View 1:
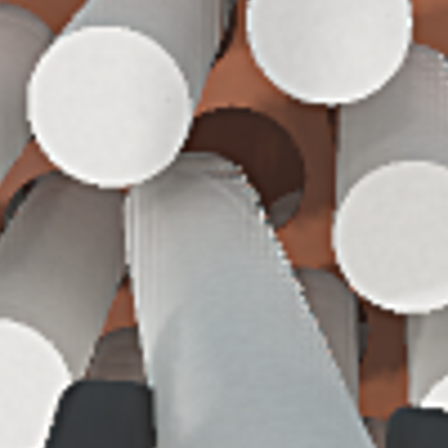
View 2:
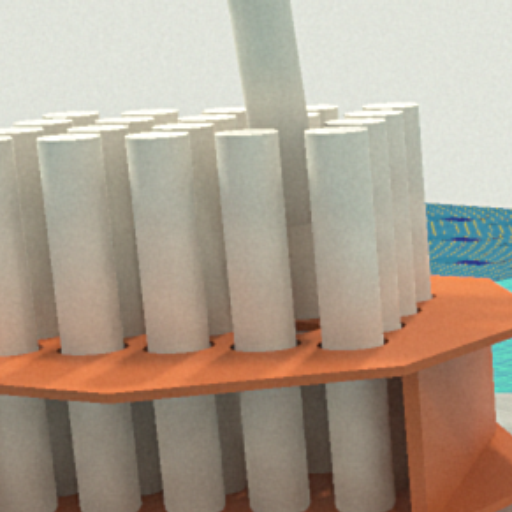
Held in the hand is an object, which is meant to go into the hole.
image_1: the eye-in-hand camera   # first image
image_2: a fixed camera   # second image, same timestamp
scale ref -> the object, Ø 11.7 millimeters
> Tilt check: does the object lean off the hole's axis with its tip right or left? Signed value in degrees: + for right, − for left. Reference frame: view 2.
4
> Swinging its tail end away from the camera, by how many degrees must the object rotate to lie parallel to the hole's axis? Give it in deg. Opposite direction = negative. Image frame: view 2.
9
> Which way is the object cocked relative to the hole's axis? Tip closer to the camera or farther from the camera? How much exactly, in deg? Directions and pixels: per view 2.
9° farther
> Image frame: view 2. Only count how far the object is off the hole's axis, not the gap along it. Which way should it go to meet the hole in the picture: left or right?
Left
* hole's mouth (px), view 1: (234, 177)
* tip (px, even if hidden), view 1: (191, 216)
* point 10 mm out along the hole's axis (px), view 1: (227, 205)
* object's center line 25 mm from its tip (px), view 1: (218, 304)
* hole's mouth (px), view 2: (287, 328)
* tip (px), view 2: (293, 219)
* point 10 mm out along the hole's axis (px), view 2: (282, 278)
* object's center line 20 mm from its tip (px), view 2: (277, 118)
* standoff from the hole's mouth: 21.4 mm
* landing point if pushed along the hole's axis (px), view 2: (303, 327)
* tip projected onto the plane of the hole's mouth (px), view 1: (210, 153)
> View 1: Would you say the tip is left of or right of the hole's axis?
left
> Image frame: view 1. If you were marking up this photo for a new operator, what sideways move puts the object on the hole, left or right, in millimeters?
Right, 2.8 mm
